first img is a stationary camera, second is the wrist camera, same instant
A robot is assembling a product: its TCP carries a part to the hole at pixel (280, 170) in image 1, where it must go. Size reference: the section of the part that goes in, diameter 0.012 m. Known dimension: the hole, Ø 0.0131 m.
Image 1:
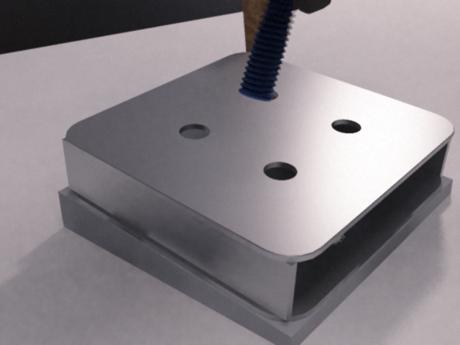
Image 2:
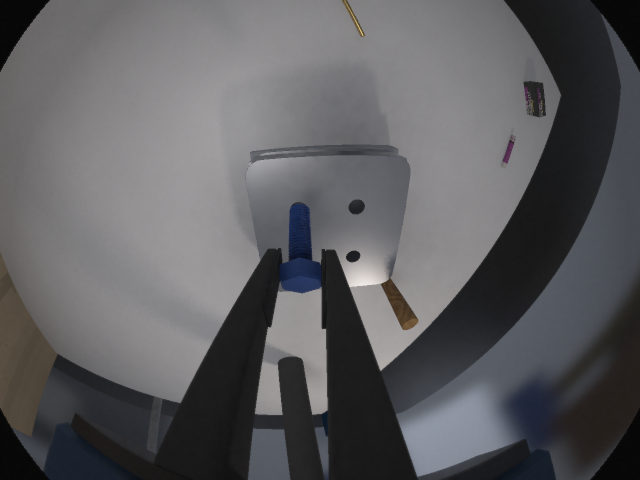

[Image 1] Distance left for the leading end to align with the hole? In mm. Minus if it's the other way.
-10.9

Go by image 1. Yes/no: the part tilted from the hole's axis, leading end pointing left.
yes

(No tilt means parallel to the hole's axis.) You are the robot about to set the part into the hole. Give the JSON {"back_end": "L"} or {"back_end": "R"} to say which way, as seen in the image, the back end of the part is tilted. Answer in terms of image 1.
{"back_end": "R"}

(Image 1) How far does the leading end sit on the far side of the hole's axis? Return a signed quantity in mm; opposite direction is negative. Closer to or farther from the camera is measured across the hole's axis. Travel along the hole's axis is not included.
-12.6

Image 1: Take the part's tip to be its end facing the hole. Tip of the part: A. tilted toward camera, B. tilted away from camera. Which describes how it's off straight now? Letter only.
A

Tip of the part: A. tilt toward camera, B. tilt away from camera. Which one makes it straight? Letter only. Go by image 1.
B

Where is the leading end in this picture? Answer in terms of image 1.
[254, 96]

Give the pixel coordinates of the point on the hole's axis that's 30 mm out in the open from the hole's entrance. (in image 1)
[286, 100]

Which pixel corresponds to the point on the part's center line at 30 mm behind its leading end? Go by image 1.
[280, 6]

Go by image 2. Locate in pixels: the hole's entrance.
[298, 209]

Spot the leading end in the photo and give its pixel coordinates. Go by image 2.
[299, 210]

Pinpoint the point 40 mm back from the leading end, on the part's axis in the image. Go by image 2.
[300, 271]

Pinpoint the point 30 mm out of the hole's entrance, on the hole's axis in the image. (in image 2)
[298, 229]

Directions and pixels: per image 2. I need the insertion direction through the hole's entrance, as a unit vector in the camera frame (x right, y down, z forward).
[-0.09, -0.53, 0.84]

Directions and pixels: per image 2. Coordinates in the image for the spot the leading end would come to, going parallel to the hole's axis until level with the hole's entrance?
[299, 189]

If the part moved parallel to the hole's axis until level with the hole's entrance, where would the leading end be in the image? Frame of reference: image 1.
[250, 187]

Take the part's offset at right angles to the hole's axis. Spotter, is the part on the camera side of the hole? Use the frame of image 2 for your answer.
Yes

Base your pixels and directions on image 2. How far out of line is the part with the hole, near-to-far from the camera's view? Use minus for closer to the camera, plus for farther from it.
-16.7 mm
